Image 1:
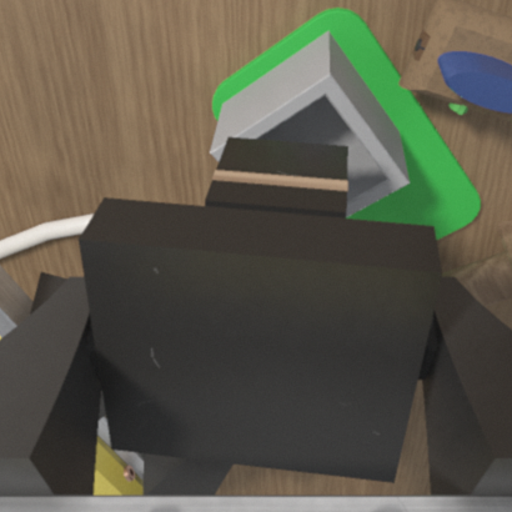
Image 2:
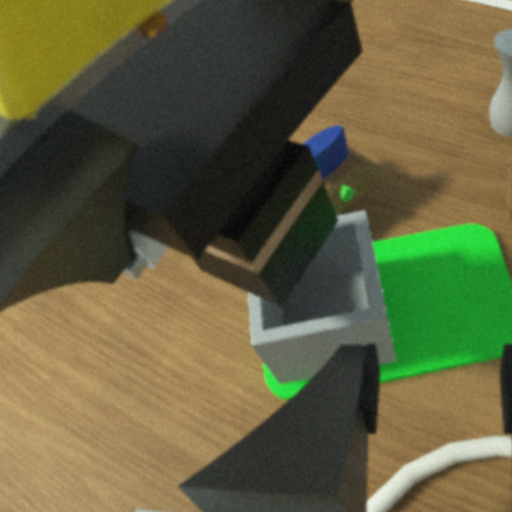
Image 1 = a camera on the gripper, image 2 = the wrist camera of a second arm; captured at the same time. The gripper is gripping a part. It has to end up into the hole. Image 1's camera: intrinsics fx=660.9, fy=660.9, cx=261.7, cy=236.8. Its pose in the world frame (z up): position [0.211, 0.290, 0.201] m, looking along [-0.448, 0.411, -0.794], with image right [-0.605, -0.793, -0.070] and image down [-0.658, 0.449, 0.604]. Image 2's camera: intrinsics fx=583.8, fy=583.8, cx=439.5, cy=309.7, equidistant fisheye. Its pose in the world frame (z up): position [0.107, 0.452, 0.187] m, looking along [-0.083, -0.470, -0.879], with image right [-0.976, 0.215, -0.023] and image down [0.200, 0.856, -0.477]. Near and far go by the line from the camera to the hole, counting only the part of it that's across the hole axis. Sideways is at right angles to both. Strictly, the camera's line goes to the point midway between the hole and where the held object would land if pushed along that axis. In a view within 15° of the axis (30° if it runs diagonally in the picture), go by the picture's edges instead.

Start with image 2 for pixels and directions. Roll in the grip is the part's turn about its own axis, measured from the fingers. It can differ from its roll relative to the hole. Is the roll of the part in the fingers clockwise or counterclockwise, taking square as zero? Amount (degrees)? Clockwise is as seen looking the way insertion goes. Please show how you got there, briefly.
Across its tip, its midline runs from (242, 288) to (296, 210)
Square in the fingers, that would run from (244, 289) to (295, 210)
So it's rolled about 2° clockwise
Final answer: 2° clockwise
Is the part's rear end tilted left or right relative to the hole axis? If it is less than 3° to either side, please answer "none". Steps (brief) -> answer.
Tip at (270, 248)
50 mm back along its center line: (199, 126)
If it were straight, that would be at (214, 120)
The difference has a component of 15.8 px left
At about 4.52 px/mm, that's 15.8 / 4.52 = 3.5 mm
Its rear end leans asin(3.5 / 50) = 4° that way, so its tip points right
Final answer: Left
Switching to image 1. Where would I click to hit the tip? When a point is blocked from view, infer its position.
(285, 190)
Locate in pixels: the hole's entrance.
(310, 168)
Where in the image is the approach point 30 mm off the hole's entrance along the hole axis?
(308, 230)
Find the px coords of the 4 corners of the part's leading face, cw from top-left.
(231, 137), (345, 145), (334, 239), (231, 230)
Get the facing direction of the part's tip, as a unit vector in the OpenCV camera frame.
[0.12, -0.56, 0.82]
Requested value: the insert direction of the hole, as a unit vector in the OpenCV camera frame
[0.07, -0.60, 0.79]
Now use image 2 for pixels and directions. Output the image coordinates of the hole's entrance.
(310, 273)
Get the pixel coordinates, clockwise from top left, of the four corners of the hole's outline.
(258, 243), (354, 222), (369, 307), (264, 328)
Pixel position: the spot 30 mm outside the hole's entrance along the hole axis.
(287, 214)
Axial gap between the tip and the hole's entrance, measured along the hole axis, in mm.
19.7 mm
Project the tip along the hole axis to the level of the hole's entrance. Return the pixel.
(286, 284)
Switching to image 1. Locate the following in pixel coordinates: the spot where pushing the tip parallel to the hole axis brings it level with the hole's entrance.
(288, 152)
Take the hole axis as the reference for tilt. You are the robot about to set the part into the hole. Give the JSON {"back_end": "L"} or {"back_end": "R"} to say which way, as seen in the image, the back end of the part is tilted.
{"back_end": "L"}
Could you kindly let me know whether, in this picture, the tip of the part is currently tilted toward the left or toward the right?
The tip is tilted toward the right.
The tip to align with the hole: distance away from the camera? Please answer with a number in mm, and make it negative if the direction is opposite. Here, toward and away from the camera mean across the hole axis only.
+5.0
